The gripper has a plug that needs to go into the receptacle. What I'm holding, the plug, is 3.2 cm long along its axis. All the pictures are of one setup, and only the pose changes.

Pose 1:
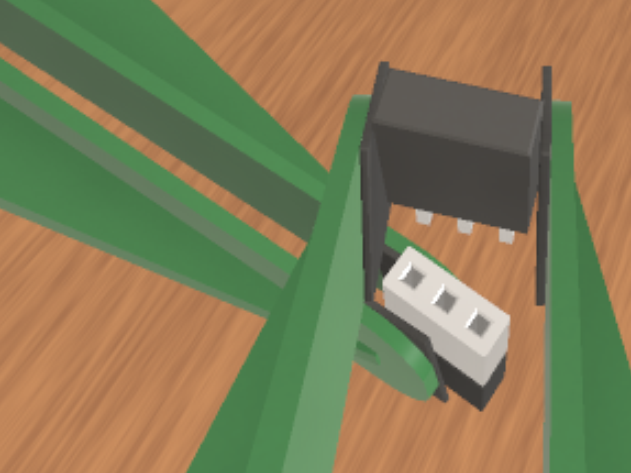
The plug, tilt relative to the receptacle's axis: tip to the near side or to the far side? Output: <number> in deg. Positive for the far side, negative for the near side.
2.0
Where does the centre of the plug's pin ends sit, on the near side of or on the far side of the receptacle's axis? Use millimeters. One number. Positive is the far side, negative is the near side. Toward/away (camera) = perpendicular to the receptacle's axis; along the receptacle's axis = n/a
4.5
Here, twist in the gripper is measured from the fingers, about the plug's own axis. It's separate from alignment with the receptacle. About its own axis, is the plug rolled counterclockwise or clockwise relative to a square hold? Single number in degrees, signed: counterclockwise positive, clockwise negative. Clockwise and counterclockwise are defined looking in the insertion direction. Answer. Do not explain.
-11.1
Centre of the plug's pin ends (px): (466, 227)
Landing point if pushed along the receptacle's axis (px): (465, 262)

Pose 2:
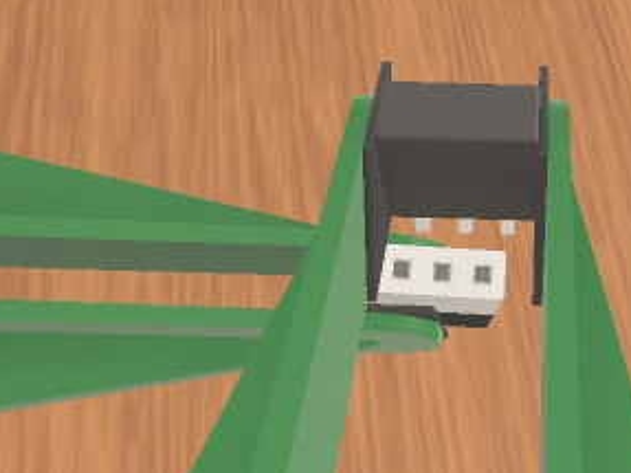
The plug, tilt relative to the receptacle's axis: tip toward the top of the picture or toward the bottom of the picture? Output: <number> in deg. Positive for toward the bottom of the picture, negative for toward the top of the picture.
7.7
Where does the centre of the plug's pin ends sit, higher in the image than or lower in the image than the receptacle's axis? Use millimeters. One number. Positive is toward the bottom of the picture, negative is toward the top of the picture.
-3.3
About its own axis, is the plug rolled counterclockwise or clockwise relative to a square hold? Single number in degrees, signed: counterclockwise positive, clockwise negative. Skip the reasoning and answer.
0.0
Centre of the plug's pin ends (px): (465, 226)
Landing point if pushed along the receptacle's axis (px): (460, 244)

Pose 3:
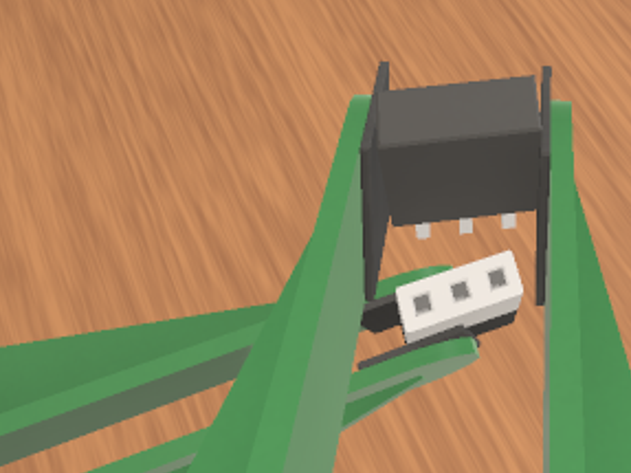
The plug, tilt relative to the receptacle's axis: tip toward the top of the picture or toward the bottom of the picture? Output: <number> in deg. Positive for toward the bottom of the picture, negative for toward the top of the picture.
7.2
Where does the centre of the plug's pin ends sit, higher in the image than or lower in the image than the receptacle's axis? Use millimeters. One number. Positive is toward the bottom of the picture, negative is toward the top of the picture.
-3.9
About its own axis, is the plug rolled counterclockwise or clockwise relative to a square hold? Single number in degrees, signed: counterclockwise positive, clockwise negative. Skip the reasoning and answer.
8.4
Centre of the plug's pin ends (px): (465, 226)
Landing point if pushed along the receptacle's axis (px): (462, 259)
